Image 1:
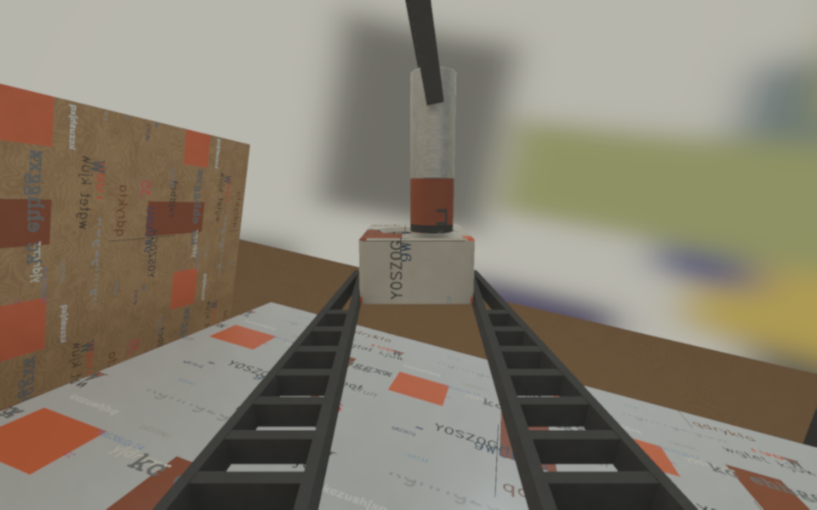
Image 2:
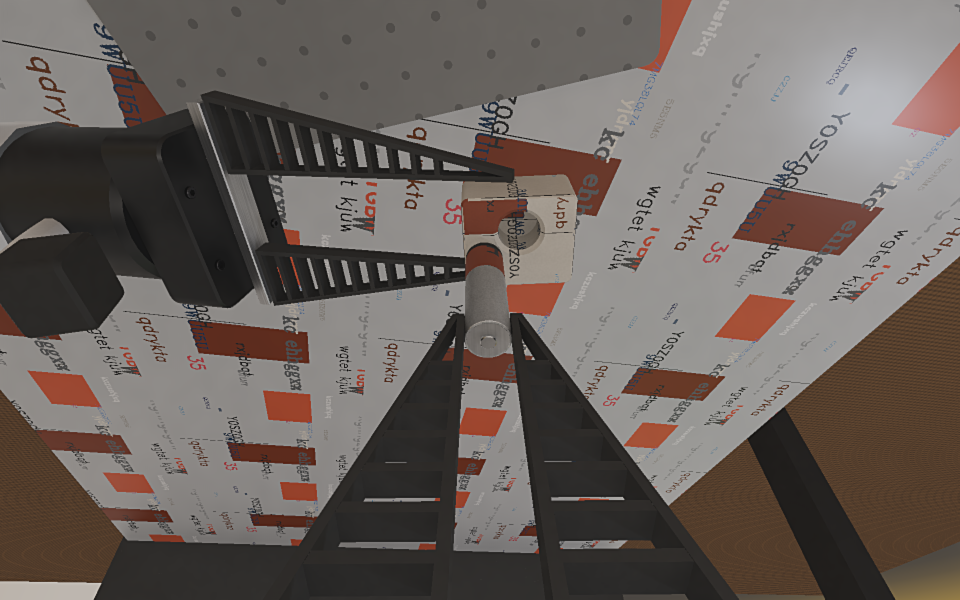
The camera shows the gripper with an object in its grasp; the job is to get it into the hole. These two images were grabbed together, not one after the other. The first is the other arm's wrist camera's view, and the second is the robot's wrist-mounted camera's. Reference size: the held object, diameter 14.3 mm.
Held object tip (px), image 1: [431, 231]
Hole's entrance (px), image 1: [403, 230]
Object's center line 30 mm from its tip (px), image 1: [432, 138]
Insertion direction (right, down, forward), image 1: [0.00, 0.98, 0.19]
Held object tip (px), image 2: [484, 258]
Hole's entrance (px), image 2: [519, 232]
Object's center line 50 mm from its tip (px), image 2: [488, 340]
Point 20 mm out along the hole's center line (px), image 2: [523, 258]
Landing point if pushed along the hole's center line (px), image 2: [484, 256]
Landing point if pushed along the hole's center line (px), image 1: [431, 235]
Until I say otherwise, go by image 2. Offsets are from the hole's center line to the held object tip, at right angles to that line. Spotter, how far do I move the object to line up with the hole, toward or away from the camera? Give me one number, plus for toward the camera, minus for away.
+8.8 mm
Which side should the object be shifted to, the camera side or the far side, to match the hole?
The camera side, 8.8 mm.
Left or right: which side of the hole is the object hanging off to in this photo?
left
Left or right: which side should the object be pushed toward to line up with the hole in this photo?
right
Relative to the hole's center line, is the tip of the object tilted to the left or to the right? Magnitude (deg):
Left, 1 deg
